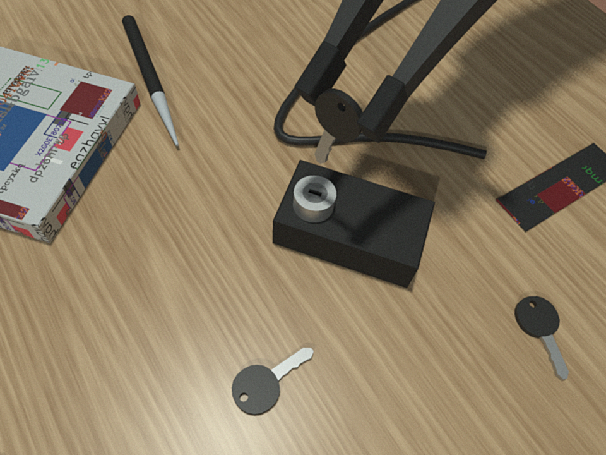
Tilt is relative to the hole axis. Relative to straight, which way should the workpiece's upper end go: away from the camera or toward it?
Its upper end should go away from the camera.
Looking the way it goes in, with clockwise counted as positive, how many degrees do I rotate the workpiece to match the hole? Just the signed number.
-19
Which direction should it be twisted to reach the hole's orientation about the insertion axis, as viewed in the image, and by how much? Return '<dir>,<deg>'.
counterclockwise,19
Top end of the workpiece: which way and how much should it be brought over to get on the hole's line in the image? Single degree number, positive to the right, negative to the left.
-9°
